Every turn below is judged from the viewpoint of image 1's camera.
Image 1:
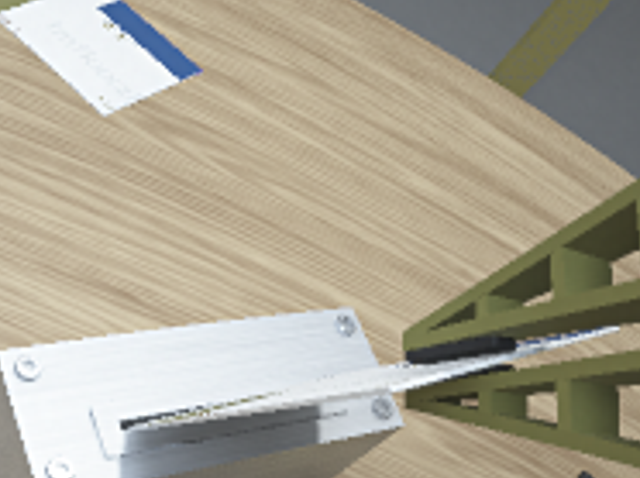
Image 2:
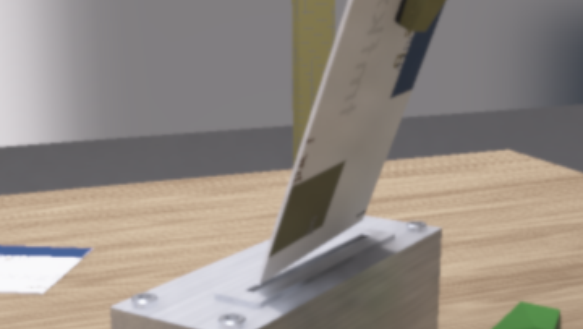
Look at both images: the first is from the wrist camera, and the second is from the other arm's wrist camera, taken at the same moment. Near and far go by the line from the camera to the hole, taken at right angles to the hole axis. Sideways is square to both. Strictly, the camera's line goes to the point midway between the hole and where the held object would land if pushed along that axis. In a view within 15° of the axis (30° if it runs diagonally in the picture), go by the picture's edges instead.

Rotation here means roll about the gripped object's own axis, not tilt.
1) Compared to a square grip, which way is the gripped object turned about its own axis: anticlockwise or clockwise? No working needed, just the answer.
Anticlockwise
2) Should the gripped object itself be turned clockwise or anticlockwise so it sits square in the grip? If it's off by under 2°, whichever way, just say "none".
Clockwise
